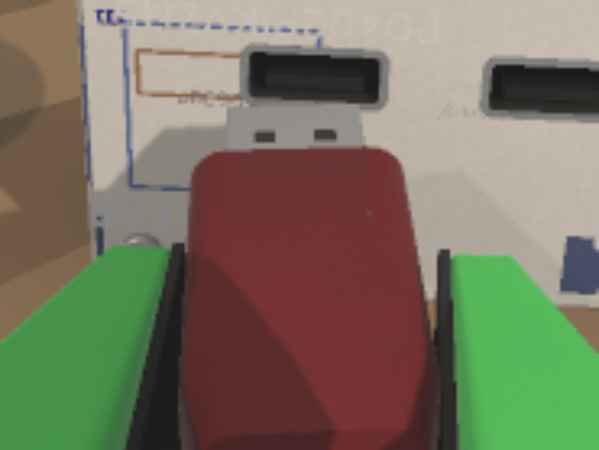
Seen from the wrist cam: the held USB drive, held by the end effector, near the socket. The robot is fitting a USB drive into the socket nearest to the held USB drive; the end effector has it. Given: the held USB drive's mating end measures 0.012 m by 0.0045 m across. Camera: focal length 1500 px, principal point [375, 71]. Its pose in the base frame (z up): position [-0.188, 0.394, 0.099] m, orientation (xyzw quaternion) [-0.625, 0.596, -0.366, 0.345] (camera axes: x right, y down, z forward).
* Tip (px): [293, 125]
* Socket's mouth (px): [314, 78]
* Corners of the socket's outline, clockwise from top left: [248, 51], [381, 58], [378, 104], [248, 97]
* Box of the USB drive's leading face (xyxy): [226, 102, 359, 148]
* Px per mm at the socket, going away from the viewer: 9.0
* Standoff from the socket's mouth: 8.6 mm
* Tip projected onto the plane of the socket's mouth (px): [299, 78]
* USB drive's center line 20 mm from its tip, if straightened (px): [276, 256]
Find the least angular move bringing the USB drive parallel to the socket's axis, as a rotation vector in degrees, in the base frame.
[0, -1, -6]
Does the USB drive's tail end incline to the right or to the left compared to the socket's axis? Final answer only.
Right
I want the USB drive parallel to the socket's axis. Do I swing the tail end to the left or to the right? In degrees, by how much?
6° left
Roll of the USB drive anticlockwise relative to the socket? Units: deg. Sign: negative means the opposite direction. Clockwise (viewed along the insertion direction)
+2
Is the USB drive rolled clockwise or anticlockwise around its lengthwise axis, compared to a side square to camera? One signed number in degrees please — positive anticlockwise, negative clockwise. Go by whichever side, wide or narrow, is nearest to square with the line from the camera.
-2
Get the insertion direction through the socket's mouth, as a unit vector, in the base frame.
[1.00, 0.00, 0.00]
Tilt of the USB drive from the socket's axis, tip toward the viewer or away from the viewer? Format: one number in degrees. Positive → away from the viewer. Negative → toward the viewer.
+2
